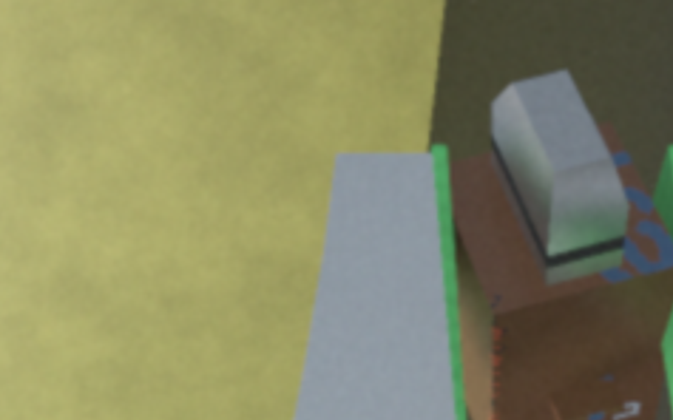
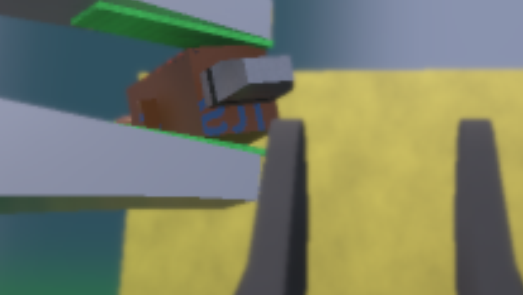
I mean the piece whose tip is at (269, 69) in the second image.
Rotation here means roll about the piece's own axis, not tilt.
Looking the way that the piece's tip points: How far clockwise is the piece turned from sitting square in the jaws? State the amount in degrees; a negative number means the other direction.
14.6
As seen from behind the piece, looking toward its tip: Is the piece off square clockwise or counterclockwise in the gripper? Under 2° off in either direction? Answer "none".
Clockwise
